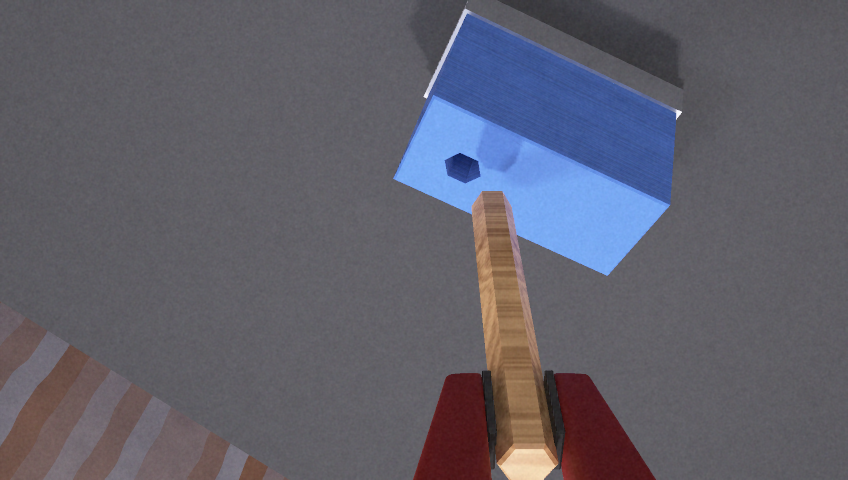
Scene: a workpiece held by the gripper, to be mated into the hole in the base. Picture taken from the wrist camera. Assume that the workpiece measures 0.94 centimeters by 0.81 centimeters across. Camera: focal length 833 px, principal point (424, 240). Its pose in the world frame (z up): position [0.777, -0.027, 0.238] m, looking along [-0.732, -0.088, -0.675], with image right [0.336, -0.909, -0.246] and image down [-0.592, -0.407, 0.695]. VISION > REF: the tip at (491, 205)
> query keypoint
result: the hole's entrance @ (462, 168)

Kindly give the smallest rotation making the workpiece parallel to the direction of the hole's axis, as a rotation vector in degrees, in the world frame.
[-8, -18, 0]

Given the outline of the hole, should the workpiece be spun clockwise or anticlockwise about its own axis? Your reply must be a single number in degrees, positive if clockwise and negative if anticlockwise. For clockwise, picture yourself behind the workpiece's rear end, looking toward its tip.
+22

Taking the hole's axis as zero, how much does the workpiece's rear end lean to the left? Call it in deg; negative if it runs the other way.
-11

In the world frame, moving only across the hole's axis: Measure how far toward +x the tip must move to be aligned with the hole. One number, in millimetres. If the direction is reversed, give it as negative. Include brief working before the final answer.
Move to the right ≈ -9.1 mm, along [0.18, -0.98, 0.00]
Move further from the camera ≈ 2.1 mm, along [-0.98, -0.18, 0.00]
x: -9.1 × 0.18 + 2.1 × -0.98 = -3.7 mm
Final answer: -3.7

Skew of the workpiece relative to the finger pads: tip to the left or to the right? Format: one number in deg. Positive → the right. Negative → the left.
0

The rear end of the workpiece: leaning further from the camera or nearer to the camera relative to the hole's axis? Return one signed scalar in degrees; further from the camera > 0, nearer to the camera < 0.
-17

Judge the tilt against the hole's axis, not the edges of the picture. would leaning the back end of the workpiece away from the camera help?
yes

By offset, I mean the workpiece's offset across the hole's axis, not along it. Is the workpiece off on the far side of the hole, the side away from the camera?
No

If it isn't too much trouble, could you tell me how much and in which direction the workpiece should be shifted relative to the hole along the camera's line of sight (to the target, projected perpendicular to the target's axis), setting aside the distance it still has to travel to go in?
2.1 mm away from the camera

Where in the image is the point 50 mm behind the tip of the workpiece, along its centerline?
(510, 339)

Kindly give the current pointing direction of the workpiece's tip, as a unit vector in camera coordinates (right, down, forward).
[0.00, -0.52, 0.85]

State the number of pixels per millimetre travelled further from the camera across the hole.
3.1

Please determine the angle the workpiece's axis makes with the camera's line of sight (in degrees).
30°

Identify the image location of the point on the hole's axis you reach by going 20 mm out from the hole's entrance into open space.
(443, 224)

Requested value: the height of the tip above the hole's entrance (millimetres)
11.7 mm

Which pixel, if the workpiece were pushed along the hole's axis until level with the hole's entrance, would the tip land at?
(500, 173)

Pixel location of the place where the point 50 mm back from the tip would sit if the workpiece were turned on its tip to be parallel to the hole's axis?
(441, 379)
